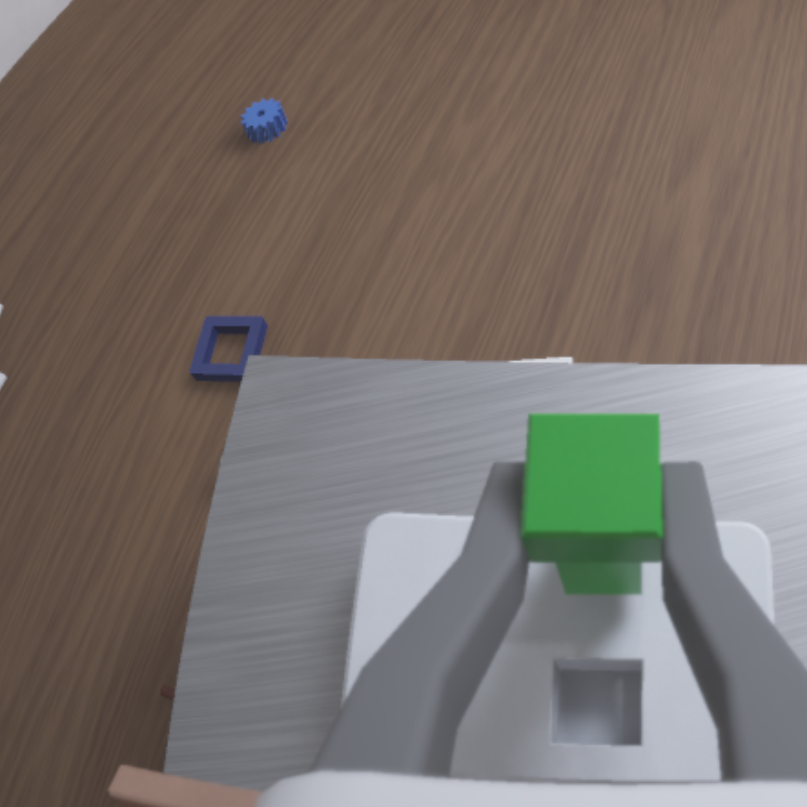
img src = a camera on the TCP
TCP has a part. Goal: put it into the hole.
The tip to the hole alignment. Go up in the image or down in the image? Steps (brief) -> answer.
Tip at (604, 560), hole at (596, 702)
Gap along the axis ≈ 3.5 mm
Pushed straight in, it lands at (604, 564)
Its miss has a component of 137.8 px up in the image
Scale that way ≈ 3.95 px/mm
Offset = 137.8 / 3.95 = 34.9 mm
=> Down

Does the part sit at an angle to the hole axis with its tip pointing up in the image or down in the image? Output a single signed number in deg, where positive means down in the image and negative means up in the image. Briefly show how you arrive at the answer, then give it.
Tip at (604, 560)
50 mm back along its center line: (593, 482)
If it were straight, that would be at (593, 482)
The difference has a component of 0.0 px up in the image
At about 4.75 px/mm, that's 0.0 / 4.75 = 0.0 mm
Its upper end leans asin(0.0 / 50) = 0° that way
=> 0

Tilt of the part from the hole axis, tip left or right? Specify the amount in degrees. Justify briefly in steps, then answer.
Tip at (604, 560)
50 mm back along its center line: (593, 482)
If it were straight, that would be at (593, 482)
The difference has a component of 0.0 px right
At about 5.18 px/mm, that's 0.0 / 5.18 = 0.0 mm
Its upper end leans asin(0.0 / 50) = 0° that way
=> 0°

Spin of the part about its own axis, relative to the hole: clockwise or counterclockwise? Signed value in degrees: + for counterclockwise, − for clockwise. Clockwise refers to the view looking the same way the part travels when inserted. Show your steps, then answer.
Across its tip, its midline runs from (571, 560) to (637, 560)
Matched to the hole, that would run from (571, 559) to (637, 560)
So it's rolled about 1° counterclockwise
=> +1

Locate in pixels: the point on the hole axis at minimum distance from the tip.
(596, 699)
